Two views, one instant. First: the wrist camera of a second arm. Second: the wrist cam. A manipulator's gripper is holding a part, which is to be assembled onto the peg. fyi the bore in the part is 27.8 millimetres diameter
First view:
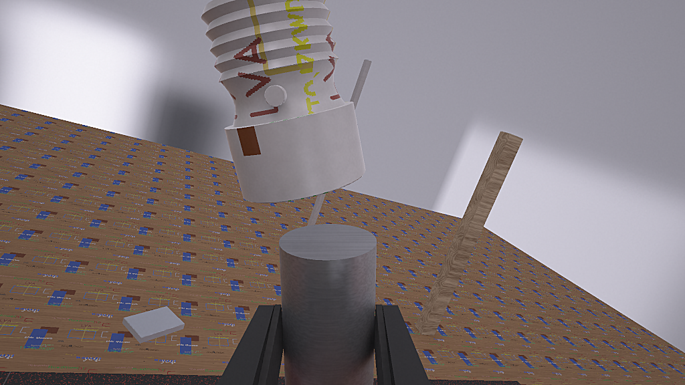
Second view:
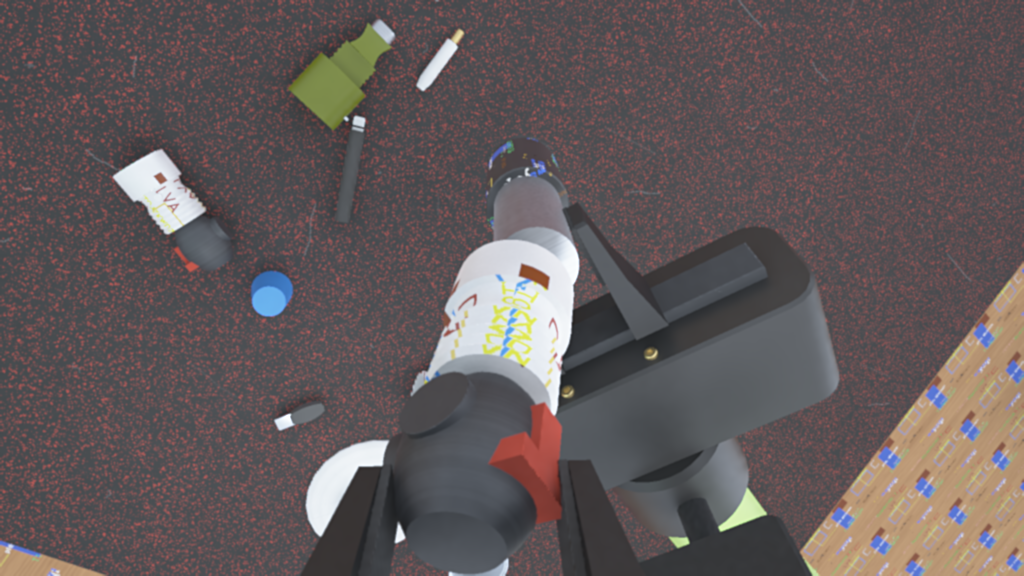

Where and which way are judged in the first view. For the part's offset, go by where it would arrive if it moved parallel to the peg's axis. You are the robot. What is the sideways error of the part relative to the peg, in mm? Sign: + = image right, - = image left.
-6 mm
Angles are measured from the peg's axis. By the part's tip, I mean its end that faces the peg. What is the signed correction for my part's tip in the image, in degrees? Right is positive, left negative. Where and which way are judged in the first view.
-11°
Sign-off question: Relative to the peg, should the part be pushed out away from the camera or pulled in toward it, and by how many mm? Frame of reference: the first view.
In toward the camera, 4 mm
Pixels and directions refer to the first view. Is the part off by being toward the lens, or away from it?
Away from the lens, 4 mm.
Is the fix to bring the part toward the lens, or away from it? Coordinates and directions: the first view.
Toward the lens, 4 mm.
